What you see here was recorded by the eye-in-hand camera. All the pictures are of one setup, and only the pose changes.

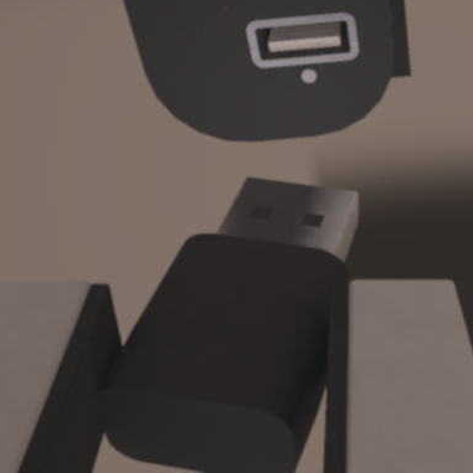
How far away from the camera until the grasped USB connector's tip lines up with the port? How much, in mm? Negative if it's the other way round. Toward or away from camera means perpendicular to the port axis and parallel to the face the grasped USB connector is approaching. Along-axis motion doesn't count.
-3.3
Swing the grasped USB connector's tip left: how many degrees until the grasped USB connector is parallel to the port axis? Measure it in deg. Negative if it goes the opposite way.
12
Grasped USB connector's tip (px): (303, 199)

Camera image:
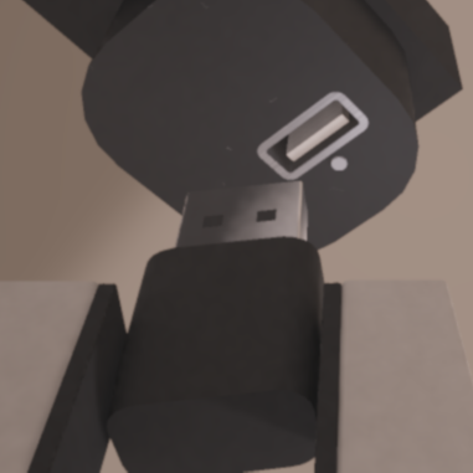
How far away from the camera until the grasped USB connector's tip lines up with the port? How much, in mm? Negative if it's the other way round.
3.4
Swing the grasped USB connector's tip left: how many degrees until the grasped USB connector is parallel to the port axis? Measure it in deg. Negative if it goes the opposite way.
-1
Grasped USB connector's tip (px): (248, 202)

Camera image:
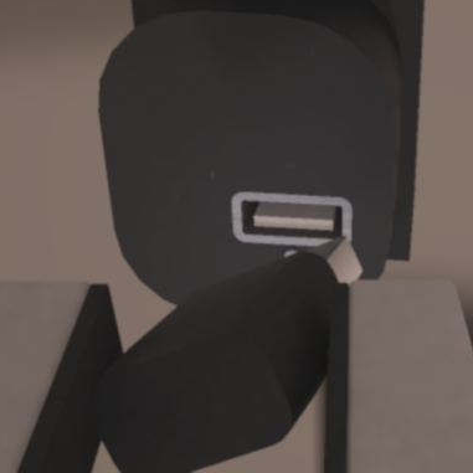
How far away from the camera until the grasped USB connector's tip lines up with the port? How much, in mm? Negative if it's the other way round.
1.2
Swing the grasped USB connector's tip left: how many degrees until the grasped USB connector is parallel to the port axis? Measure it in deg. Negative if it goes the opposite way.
11
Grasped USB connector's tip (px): (306, 271)

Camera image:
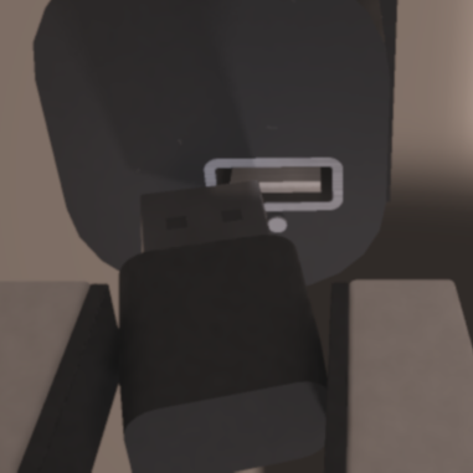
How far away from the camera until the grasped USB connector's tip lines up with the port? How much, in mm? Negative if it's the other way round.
-2.3
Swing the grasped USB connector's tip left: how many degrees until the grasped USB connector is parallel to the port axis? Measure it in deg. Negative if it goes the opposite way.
-11
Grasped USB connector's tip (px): (202, 203)

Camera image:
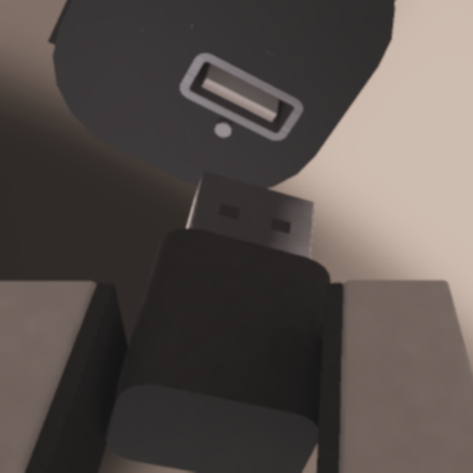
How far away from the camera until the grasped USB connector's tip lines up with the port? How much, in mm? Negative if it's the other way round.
-0.8
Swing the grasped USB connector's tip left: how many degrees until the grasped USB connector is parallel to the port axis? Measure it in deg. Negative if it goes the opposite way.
0
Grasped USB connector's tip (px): (254, 201)

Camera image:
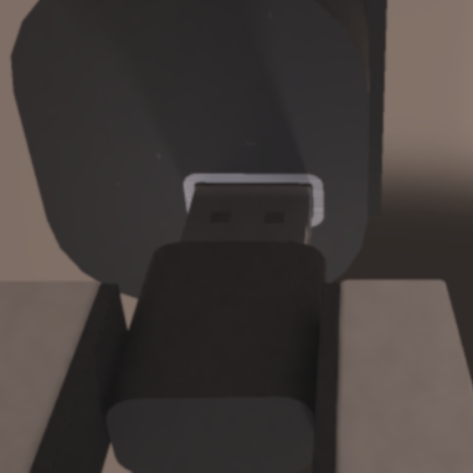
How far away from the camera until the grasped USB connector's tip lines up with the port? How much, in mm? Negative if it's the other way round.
0.0
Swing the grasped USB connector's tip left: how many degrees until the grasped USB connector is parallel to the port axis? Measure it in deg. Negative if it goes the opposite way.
0
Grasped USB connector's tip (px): (254, 201)

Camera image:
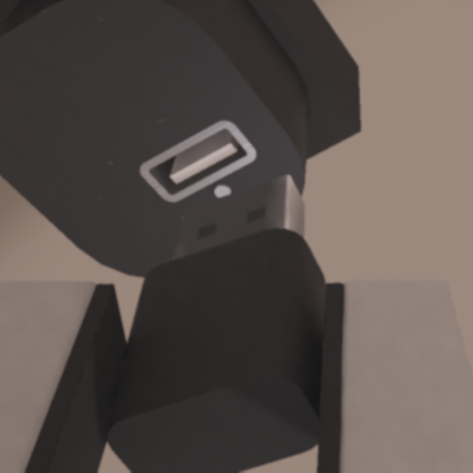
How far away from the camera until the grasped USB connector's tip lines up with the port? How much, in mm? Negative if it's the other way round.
8.0
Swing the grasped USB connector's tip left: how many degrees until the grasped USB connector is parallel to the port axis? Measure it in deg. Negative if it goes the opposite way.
-1
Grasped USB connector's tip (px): (245, 206)

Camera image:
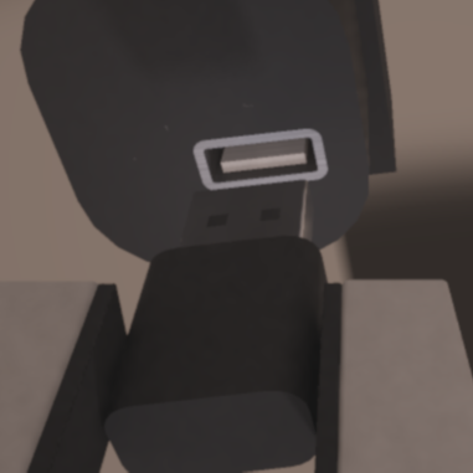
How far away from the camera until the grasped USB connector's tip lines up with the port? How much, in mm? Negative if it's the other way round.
-0.1
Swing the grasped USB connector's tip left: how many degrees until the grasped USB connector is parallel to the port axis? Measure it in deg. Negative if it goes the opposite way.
0
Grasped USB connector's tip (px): (254, 200)
